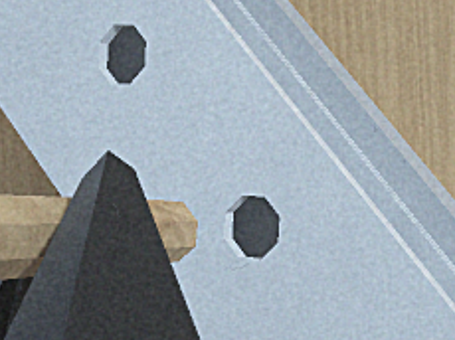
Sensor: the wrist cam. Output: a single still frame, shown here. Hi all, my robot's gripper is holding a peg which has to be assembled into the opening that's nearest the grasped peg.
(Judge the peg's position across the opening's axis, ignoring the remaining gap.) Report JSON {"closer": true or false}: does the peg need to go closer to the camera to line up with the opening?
{"closer": true}
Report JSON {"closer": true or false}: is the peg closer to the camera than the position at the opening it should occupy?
{"closer": false}
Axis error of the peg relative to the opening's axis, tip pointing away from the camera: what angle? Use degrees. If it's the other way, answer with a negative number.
9.8
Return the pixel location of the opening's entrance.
x=251, y=227
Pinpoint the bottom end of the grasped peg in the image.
x=169, y=230
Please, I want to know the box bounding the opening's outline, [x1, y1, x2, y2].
[224, 195, 279, 259]
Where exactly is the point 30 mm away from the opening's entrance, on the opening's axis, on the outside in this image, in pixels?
x=176, y=228
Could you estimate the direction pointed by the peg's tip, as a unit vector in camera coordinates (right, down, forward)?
[0.39, -0.07, 0.92]
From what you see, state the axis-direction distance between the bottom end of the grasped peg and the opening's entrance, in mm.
27.9
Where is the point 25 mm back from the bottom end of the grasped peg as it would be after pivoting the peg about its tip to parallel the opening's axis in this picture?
x=92, y=232
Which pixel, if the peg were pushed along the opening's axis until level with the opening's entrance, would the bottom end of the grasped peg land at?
x=239, y=229
